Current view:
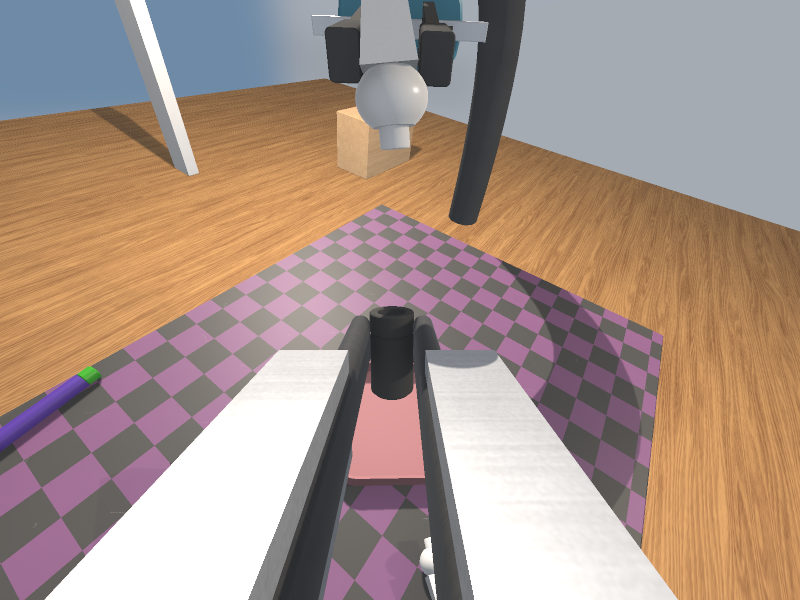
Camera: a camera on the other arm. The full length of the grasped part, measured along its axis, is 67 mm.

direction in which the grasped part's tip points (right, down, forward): [0.08, 0.92, 0.38]
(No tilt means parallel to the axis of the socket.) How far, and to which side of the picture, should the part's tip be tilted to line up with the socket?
5° to the left
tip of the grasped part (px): [395, 148]
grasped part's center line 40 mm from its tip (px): [385, 12]
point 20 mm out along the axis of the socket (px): [391, 262]
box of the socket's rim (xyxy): [377, 307, 405, 315]
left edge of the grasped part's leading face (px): [381, 149]
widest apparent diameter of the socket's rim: 28 px
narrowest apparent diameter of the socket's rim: 7 px
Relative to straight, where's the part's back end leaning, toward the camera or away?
It's leaning toward the camera.
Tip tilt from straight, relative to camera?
9° away from the camera.
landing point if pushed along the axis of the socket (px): [395, 310]
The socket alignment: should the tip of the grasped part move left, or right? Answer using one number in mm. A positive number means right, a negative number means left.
-1.7
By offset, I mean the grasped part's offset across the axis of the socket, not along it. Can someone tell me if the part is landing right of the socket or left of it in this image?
It's landing right of it.
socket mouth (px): [391, 311]
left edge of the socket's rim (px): [377, 311]
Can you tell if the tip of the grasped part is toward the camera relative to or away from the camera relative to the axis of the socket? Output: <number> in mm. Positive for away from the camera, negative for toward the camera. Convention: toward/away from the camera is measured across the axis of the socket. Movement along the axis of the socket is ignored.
0.9
